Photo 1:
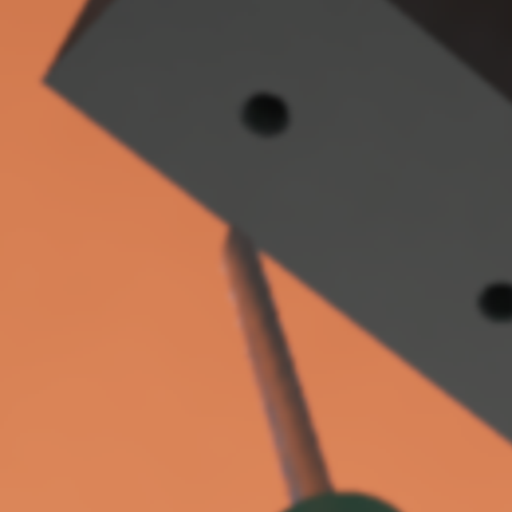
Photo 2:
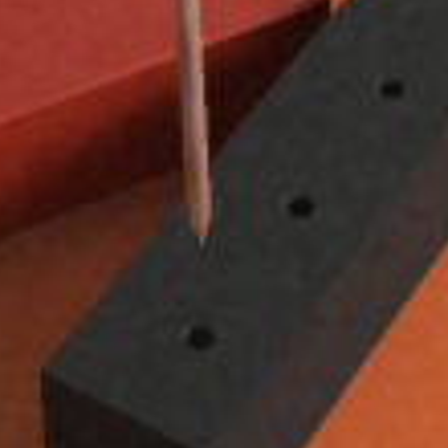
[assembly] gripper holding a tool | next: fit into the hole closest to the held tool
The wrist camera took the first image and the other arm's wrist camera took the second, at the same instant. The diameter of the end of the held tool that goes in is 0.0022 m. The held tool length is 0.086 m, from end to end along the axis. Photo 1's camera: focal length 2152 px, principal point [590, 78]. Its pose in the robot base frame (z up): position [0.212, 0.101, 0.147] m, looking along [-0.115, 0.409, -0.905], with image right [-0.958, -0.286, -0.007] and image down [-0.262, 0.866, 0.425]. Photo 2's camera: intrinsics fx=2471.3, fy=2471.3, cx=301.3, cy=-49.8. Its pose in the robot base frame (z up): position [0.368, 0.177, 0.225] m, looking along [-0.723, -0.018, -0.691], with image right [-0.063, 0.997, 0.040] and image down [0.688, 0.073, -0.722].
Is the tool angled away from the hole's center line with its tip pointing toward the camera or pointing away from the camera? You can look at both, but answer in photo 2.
toward
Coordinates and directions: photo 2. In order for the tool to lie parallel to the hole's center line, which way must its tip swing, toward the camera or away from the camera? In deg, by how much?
away, 17°
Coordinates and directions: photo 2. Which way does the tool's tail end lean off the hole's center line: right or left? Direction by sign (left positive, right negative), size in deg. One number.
4
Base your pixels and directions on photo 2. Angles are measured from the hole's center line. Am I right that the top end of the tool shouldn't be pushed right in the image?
No
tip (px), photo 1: [231, 225]
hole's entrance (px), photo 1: [265, 113]
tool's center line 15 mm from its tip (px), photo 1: [271, 361]
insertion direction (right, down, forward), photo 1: [0.01, -0.43, 0.91]
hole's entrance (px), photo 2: [198, 336]
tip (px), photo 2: [200, 243]
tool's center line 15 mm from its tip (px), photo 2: [192, 110]
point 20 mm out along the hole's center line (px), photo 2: [201, 207]
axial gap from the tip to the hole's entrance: 14.6 mm
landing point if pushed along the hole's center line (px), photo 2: [199, 335]
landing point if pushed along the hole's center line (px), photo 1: [267, 114]
